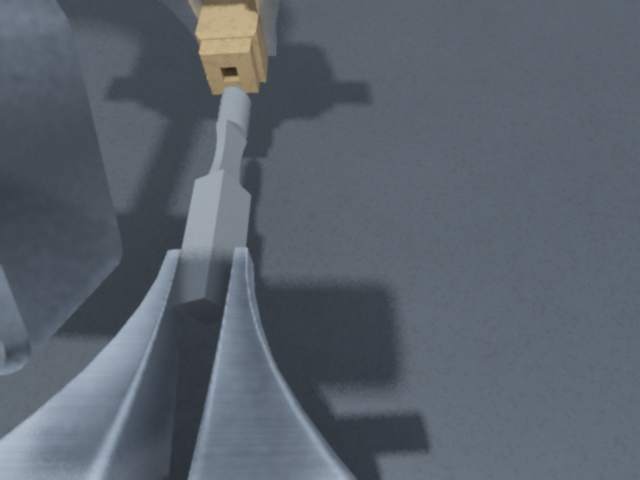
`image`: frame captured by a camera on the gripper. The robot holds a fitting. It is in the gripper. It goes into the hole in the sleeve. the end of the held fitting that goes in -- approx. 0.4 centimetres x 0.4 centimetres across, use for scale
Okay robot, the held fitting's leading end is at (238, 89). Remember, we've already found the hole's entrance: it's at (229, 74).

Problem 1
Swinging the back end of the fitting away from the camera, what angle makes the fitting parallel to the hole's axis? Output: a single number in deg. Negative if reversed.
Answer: 0
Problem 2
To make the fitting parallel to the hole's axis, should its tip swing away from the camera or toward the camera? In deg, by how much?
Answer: 0°
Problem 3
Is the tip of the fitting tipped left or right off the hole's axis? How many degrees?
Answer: 0°
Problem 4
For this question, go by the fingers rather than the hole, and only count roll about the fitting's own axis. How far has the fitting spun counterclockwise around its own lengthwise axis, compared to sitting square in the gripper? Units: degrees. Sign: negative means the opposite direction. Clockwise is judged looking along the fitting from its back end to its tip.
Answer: +24
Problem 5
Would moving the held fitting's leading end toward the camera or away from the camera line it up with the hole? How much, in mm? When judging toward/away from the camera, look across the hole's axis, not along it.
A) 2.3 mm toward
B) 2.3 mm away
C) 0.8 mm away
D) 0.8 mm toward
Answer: A
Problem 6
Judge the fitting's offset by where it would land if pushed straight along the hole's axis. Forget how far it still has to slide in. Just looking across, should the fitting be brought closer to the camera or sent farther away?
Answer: closer
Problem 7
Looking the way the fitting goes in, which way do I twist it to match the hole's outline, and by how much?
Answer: Clockwise, 24°
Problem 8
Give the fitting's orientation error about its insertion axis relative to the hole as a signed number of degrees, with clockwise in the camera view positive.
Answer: -24°
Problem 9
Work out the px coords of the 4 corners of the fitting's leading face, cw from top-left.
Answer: (233, 87), (239, 84), (243, 90), (237, 93)
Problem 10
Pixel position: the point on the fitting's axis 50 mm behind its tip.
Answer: (216, 237)
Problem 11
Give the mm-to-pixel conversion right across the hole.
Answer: 3.7
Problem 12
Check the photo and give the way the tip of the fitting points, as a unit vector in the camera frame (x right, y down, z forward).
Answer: [-0.01, -0.84, 0.54]
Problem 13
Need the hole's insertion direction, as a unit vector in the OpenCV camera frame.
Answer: [-0.01, -0.84, 0.54]
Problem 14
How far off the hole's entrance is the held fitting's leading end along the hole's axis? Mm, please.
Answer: 2.4 mm
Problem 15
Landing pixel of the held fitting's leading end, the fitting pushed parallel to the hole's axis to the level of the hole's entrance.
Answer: (239, 83)
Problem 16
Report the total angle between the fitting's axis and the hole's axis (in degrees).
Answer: 0°
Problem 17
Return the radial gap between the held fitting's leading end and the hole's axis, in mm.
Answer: 3.7 mm
